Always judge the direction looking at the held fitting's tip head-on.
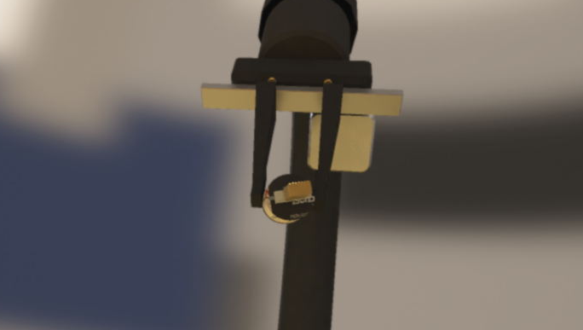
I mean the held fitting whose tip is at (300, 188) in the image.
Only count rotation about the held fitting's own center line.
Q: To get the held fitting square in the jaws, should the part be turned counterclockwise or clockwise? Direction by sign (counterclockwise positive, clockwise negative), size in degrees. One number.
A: -13
